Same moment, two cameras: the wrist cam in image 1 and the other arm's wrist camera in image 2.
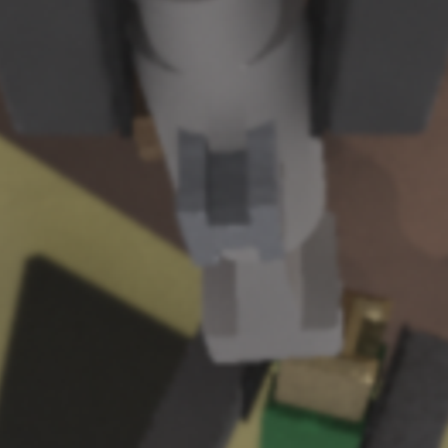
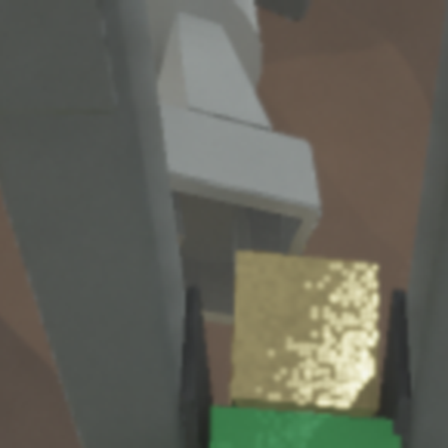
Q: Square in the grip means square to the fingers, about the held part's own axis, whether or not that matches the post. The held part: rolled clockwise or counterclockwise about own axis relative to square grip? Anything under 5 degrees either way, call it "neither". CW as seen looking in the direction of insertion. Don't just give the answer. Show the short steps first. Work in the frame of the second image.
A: Across its leading end, its midline runs from [124, 243] to [292, 275]
Square in the fingers, that would run from [124, 242] to [292, 275]
So it's rolled about 0°
So: neither
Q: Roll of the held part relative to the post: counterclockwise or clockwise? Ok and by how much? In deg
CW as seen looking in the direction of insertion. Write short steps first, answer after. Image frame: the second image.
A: Across its leading end, its midline runs from [124, 243] to [292, 275]
Matched to the post, that would run from [123, 262] to [297, 257]
So it's rolled about 16° counterclockwise
So: 16 degrees counterclockwise
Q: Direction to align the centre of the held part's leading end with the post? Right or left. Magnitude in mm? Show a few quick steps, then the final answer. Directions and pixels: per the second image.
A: Leading end at [211, 259], post at [300, 293]
Gap along the axis ≈ 3.1 mm
Pushed straight on, it lands at [210, 282]
Its miss has a component of 90.0 px left
Scale that way ≈ 8.66 px/mm
Offset = 90.0 / 8.66 = 10.4 mm
So: 10.4 mm right
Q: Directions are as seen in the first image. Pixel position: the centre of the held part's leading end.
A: [275, 301]
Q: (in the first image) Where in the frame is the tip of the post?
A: [338, 324]
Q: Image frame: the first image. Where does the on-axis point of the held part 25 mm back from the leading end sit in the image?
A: [256, 211]
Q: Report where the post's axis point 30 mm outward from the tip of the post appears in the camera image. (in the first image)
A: [361, 227]
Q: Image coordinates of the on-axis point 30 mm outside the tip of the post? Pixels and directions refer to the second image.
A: [304, 87]
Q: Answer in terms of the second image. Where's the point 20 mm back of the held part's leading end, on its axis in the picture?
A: [192, 119]
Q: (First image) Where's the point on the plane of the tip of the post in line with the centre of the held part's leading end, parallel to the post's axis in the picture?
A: [274, 310]
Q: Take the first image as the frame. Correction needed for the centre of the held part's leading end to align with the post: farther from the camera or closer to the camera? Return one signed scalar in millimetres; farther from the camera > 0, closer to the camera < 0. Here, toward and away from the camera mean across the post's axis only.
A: -0.7
